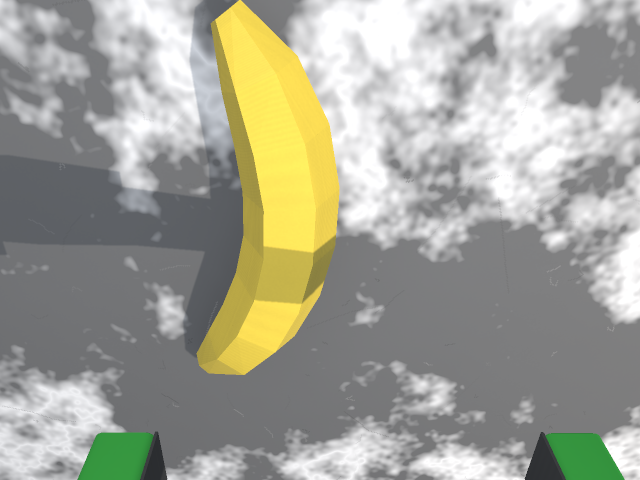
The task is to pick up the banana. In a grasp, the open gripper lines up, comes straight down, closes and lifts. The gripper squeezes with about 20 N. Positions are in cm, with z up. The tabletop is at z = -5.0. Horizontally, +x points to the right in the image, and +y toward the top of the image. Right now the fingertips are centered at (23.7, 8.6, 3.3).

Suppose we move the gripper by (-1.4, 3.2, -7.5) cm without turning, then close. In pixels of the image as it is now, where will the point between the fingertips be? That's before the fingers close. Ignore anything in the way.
(290, 178)

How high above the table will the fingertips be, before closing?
0.8 cm

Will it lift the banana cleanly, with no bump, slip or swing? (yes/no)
yes
